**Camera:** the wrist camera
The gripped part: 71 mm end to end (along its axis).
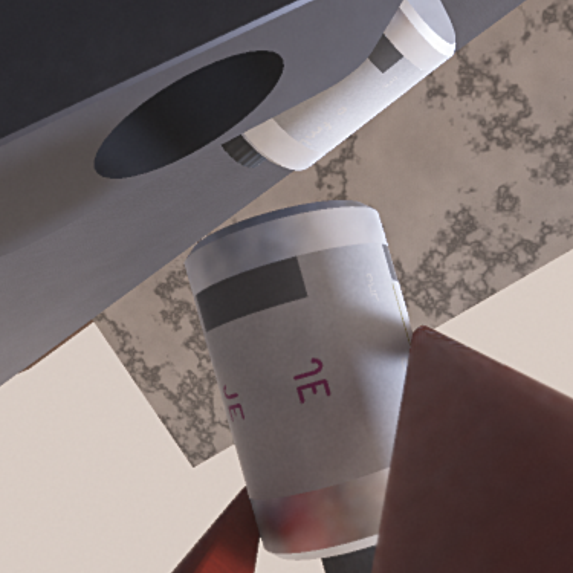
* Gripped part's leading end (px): (280,231)
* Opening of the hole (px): (192,118)
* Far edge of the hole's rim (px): (209,143)
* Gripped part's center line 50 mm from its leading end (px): (351,480)
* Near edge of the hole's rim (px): (169,84)
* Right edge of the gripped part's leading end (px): (365,207)
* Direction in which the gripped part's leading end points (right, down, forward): [-0.28, -0.96, 0.03]
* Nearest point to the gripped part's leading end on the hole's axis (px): (269,238)
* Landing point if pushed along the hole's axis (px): (203,111)
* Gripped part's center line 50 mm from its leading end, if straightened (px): (417,444)
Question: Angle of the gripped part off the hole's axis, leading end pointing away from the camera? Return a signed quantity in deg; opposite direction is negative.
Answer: 6
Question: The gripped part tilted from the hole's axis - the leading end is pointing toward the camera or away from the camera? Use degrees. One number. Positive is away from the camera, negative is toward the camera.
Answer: 6
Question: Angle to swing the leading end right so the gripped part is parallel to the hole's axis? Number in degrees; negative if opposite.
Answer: -17
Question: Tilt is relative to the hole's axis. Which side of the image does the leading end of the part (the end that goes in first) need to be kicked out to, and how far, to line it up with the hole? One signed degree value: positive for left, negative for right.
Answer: 17°
